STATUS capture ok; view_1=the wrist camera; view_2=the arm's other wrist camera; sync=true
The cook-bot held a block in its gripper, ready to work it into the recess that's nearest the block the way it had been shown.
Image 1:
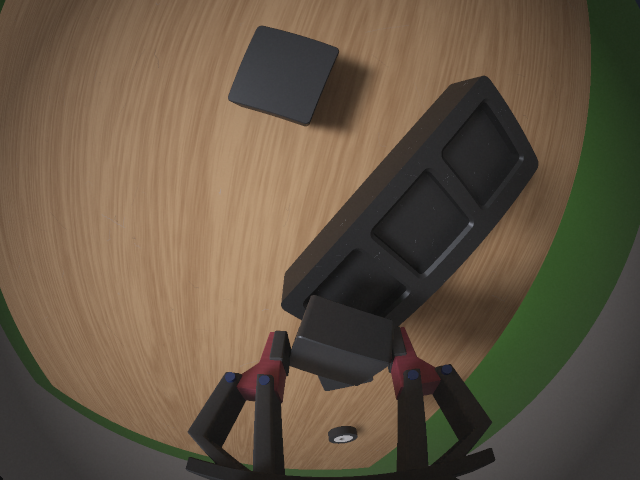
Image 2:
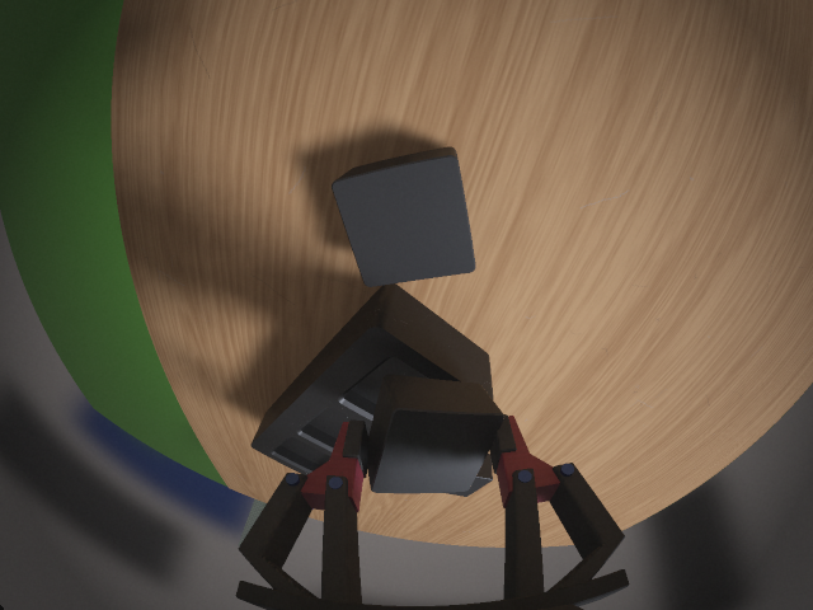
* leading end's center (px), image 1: (342, 327)
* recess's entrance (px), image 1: (358, 298)
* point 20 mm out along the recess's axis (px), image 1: (366, 322)
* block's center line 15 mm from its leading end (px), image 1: (335, 353)
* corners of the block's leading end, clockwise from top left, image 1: (313, 293), (395, 320), (363, 351), (298, 330)
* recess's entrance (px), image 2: (400, 403)
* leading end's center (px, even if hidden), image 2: (422, 421)
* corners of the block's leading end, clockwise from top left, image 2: (385, 373), (481, 384), (451, 456), (365, 453)
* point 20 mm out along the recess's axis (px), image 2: (394, 441)
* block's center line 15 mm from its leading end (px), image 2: (432, 444)
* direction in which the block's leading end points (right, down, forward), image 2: [-0.21, -0.29, 0.93]
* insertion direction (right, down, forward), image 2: [0.10, -0.57, 0.82]
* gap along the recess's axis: 13.7 mm
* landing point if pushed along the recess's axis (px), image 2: (425, 395)
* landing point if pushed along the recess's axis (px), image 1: (338, 310)
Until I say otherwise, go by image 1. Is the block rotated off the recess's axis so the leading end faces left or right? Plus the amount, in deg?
22 degrees right
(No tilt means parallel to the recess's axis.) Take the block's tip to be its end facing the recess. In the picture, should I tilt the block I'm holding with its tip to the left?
Yes
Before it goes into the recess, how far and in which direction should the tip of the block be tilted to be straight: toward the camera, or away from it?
13° away from the camera
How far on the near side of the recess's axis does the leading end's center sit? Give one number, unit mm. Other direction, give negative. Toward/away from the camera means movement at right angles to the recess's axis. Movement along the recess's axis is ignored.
-4.8
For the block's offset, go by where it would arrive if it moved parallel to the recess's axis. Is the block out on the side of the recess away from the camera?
Yes
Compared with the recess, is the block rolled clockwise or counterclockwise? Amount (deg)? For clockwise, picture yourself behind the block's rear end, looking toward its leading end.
24 degrees counterclockwise
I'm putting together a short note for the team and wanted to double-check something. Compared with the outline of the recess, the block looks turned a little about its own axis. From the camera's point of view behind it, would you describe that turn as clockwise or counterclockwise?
Counterclockwise
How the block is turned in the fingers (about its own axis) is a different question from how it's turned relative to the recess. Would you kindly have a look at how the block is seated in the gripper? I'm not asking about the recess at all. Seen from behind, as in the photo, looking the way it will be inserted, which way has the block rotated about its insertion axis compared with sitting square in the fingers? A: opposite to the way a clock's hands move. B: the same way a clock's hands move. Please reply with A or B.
B
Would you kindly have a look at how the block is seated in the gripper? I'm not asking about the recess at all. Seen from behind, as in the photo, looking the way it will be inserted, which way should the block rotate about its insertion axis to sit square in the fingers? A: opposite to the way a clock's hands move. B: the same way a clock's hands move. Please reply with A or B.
A
